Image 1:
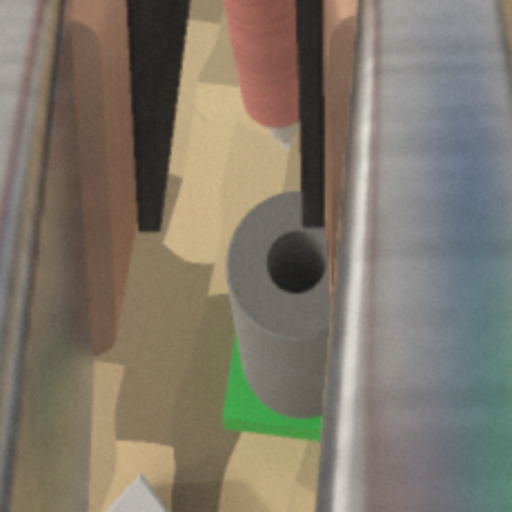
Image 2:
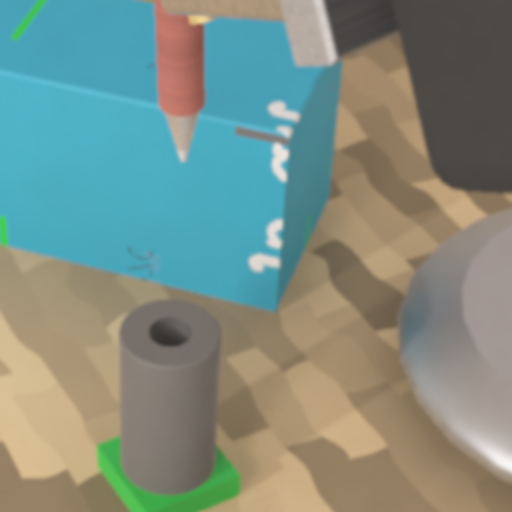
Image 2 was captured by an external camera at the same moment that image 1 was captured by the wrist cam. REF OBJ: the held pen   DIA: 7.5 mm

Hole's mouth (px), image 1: (296, 261)
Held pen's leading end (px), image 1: (286, 145)
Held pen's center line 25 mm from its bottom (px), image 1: (267, 24)
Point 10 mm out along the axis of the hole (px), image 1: (294, 232)
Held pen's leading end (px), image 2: (183, 160)
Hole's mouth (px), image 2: (170, 332)
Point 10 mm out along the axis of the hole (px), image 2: (170, 291)
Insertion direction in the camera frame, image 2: [0.00, 0.68, 0.74]
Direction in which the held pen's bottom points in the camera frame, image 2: [0.04, 0.67, 0.74]
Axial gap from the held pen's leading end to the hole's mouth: 41.1 mm
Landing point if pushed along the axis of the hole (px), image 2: (179, 340)
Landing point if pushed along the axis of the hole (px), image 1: (296, 283)

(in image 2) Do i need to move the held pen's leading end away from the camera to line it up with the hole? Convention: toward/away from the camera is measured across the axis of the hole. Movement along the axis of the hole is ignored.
Yes

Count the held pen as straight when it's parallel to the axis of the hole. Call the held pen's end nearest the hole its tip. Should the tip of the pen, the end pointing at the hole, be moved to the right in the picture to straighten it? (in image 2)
No

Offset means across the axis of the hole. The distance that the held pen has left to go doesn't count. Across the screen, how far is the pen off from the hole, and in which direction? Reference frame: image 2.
1.7 mm to the right
